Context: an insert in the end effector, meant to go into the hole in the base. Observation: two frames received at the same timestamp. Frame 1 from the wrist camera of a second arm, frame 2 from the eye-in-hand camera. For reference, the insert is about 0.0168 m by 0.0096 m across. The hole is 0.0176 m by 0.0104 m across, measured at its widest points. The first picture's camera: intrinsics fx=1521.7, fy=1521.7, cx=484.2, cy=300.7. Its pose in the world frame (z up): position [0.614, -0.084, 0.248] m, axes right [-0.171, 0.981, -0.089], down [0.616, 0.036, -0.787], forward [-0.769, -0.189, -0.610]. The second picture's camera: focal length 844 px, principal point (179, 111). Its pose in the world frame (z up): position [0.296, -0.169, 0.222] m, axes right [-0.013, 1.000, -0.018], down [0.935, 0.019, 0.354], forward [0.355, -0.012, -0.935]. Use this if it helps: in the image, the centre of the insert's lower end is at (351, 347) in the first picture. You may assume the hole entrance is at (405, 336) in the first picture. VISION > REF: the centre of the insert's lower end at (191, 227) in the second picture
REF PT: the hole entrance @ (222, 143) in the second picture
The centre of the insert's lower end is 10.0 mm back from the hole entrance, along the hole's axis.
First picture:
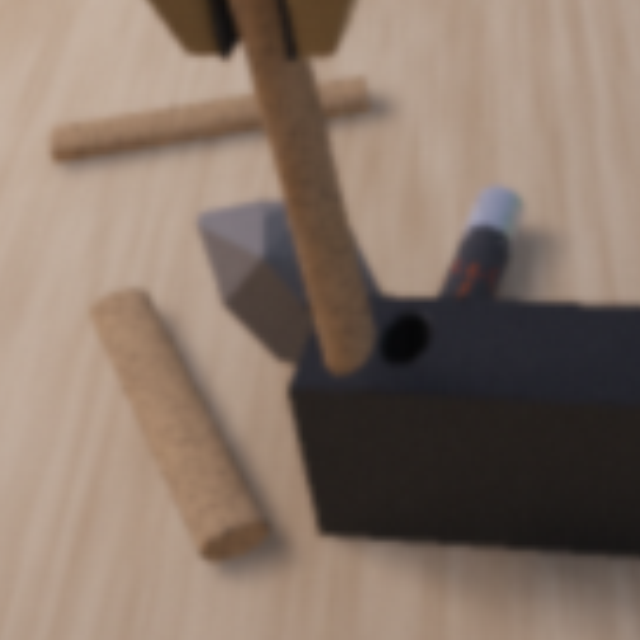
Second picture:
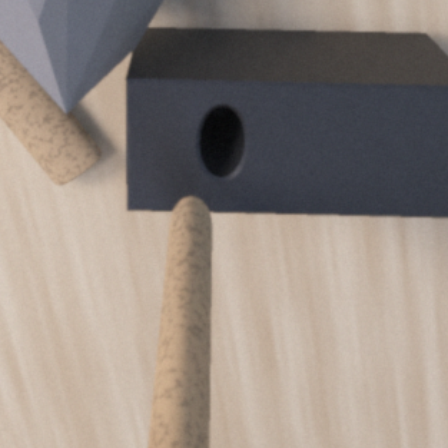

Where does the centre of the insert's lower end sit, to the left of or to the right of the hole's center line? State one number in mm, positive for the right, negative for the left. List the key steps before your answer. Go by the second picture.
Tip at (191, 227), hole at (222, 143)
Gap along the axis ≈ 10.0 mm
Pushed straight in, it lands at (191, 206)
Its miss has a component of 32.6 px to the left
Scale that way ≈ 4.34 px/mm
Offset = 32.6 / 4.34 = 7.5 mm
=> -7.5
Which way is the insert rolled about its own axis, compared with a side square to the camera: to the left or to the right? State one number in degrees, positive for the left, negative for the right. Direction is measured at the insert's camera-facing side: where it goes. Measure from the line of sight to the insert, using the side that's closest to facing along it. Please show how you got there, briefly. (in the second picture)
Across its tip, its midline runs from (172, 226) to (209, 227)
Square to the camera, that would run from (172, 226) to (209, 228)
So it's rolled about 2° to the left
=> +2
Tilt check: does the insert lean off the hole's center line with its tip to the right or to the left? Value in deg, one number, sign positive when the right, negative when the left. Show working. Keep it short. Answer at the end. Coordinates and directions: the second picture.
Tip at (191, 227)
50 mm back along its center line: (182, 387)
If it were straight, that would be at (189, 371)
The difference has a component of 7.9 px to the left
At about 5.94 px/mm, that's 7.9 / 5.94 = 1.3 mm
Its tail end leans asin(1.3 / 50) = 1° that way, so its tip points to the right
=> +1
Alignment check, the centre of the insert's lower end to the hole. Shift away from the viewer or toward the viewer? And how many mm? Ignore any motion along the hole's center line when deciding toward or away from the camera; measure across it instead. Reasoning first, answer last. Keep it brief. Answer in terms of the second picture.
The second picture: tip at (191, 227), hole at (222, 143)
The first picture: tip at (351, 347), hole at (405, 336)
Let g be the gap along the axis, d the offset away from the second picture's camera, and s the offset to the right in the second picture
s ≈ -7.5 mm
In the second picture it looks 18.1 mm out along the axis: 0.39 g + 0.92 d + 0.05 s = 18.1
In the first picture it looks -0.5 mm out along the axis: 0.78 g - 0.6 d - 0.16 s = -0.5
Solving: g = 10.0 mm, d = 15.8 mm
=> Toward, 15.8 mm
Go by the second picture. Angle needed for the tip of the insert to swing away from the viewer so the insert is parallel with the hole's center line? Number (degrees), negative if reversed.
+4
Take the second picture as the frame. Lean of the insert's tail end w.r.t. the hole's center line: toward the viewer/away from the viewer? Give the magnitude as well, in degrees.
Away, 4°
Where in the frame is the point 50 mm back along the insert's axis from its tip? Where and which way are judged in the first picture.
(301, 147)
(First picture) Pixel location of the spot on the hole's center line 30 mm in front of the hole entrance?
(388, 221)
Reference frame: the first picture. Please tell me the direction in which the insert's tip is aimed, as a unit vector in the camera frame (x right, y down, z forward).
[0.12, 0.74, 0.66]
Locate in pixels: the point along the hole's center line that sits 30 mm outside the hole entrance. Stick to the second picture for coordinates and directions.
(226, 204)
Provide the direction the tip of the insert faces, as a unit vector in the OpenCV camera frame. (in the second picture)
[0.04, -0.42, 0.91]
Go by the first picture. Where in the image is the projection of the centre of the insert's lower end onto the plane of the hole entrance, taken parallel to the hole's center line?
(358, 384)
